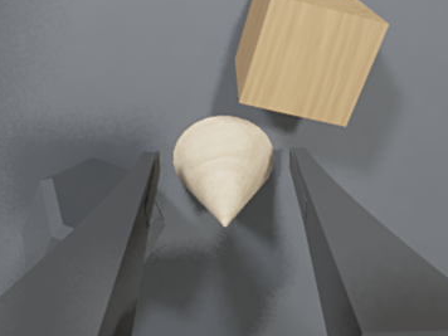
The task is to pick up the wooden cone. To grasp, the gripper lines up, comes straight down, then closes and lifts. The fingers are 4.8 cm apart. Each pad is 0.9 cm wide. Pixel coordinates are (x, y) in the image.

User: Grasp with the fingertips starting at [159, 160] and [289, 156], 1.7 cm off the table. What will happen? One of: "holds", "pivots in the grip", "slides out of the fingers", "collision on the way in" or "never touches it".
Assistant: slides out of the fingers
